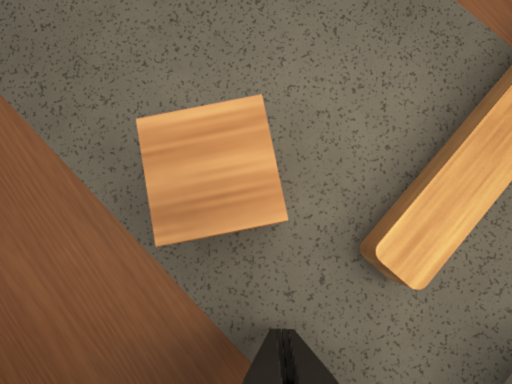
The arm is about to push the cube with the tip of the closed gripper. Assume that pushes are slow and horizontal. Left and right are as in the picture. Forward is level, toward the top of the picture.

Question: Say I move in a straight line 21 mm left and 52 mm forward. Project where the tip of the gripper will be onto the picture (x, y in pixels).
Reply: (235, 217)

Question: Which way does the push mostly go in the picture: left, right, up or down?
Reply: up

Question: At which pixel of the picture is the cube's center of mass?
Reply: (219, 179)

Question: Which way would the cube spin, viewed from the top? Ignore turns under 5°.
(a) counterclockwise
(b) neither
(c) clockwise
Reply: b

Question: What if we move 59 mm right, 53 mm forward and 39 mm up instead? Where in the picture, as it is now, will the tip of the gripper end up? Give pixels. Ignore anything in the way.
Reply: (459, 210)

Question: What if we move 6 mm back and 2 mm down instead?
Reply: (281, 346)

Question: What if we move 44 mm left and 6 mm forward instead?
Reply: (182, 320)

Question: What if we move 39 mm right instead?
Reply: (370, 334)
